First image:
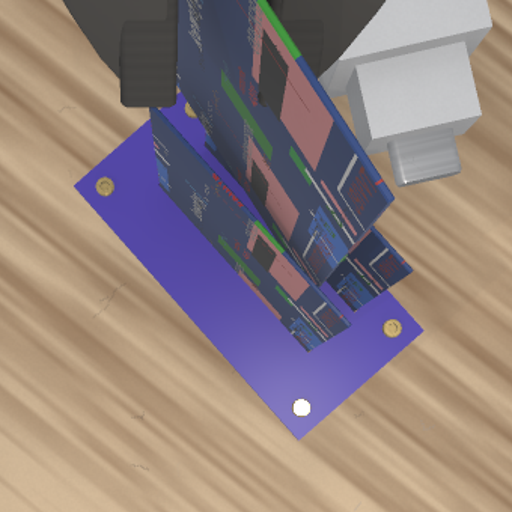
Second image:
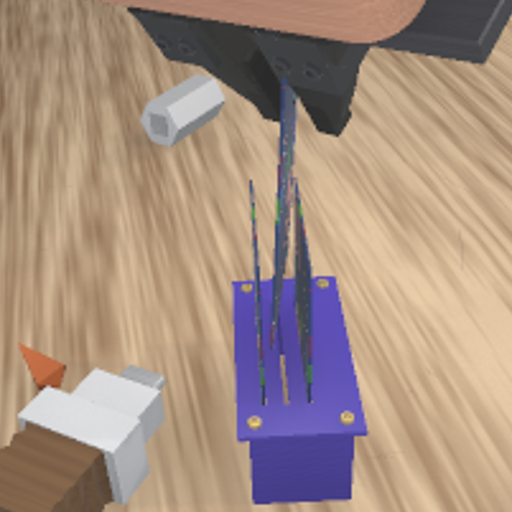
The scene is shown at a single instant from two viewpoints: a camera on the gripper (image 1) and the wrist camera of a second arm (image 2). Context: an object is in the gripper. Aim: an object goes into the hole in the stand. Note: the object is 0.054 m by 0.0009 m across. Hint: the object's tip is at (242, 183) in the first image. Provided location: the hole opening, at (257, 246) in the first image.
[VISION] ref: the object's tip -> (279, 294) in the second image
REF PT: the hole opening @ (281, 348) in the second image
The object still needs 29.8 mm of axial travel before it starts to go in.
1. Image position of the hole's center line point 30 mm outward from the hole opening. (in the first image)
(269, 216)

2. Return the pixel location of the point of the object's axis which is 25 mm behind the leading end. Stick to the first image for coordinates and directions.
(243, 149)

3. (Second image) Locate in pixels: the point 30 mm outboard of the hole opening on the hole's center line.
(279, 278)

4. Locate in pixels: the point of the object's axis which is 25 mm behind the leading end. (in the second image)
(283, 227)

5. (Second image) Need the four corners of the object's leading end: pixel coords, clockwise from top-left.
(285, 250), (288, 250), (273, 347), (270, 347)

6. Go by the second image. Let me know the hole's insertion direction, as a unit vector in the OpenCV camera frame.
[0.05, 0.80, 0.60]

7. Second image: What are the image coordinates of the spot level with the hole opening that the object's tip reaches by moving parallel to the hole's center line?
(281, 365)

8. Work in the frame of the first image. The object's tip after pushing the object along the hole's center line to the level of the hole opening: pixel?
(235, 218)

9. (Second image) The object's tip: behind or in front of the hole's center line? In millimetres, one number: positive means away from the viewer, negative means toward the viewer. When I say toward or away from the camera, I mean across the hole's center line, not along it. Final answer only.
-9

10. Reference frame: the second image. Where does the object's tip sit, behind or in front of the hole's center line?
In front

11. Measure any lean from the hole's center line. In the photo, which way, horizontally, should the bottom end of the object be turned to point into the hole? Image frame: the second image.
Right

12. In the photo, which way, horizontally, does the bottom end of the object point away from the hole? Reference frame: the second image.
Left

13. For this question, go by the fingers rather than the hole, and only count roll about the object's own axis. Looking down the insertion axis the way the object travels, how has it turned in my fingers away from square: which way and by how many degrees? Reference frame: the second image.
Counterclockwise, 32 degrees

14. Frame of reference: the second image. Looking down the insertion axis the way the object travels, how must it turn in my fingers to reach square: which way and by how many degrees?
Clockwise, 32 degrees

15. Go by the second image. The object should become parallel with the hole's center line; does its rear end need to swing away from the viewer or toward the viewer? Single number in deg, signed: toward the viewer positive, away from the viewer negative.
0

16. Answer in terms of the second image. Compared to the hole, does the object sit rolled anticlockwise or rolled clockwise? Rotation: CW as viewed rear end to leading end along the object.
Clockwise

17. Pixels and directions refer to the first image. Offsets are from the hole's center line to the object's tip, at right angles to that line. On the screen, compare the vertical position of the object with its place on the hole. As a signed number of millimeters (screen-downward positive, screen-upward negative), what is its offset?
-7 mm

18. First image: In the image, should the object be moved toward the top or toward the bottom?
Bottom

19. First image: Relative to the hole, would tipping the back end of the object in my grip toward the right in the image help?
Yes

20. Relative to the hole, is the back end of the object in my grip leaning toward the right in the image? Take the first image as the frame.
No
